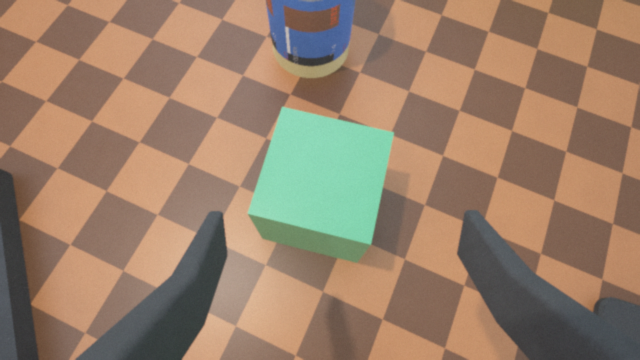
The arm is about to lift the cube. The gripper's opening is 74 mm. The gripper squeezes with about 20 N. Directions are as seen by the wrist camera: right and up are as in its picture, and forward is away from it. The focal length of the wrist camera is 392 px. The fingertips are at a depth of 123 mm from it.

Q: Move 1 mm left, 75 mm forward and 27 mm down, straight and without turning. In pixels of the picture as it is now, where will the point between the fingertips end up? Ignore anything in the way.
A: (331, 267)

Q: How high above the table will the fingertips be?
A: 58 mm

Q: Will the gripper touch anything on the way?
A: No.
